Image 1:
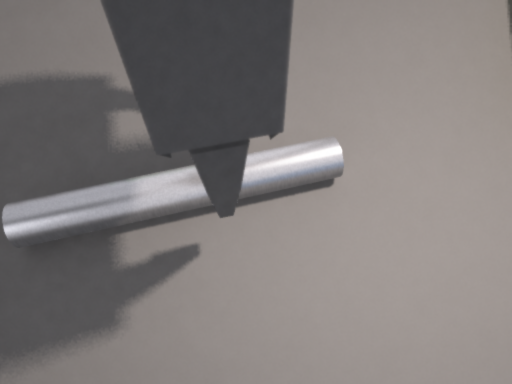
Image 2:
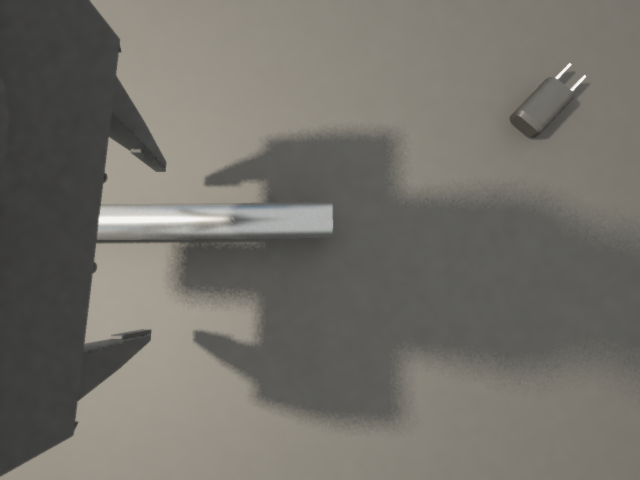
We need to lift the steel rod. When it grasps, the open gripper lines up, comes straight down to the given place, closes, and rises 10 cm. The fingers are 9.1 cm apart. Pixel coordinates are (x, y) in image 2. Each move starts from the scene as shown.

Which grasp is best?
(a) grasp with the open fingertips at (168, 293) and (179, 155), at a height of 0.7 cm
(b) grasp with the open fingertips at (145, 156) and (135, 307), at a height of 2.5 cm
(a)
